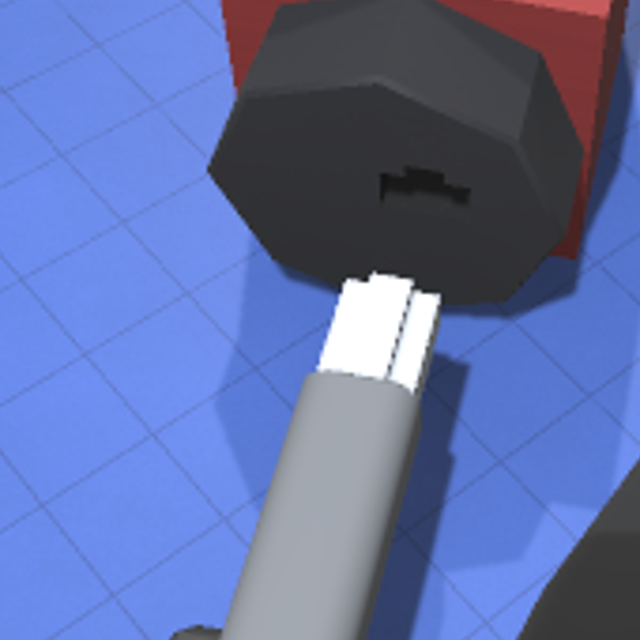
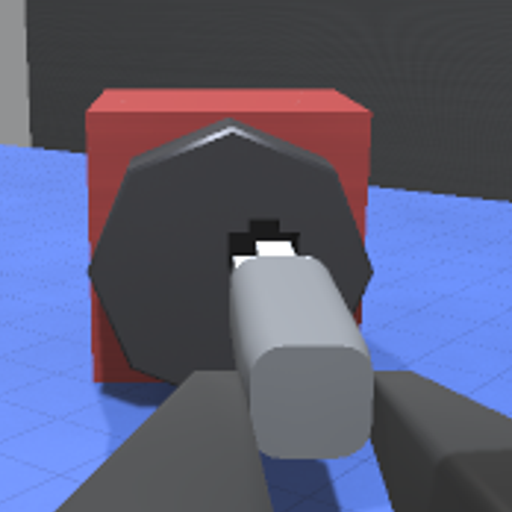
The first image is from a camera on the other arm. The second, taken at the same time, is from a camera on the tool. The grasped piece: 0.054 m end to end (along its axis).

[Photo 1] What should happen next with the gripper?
It's lined up and straight, so push it straight in.
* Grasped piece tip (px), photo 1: (394, 301)
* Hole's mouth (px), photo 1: (424, 197)
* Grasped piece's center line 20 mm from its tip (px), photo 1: (353, 439)
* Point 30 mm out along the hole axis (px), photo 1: (368, 389)
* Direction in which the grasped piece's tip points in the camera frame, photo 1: [0.15, -0.81, 0.56]
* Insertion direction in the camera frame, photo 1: [0.16, -0.81, 0.56]
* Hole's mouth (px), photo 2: (263, 252)
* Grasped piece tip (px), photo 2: (271, 276)
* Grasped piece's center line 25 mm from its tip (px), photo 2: (286, 323)
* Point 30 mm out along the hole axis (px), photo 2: (278, 298)
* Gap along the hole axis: 17.0 mm
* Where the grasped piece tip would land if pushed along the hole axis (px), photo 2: (263, 252)
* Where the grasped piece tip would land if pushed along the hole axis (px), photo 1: (425, 197)
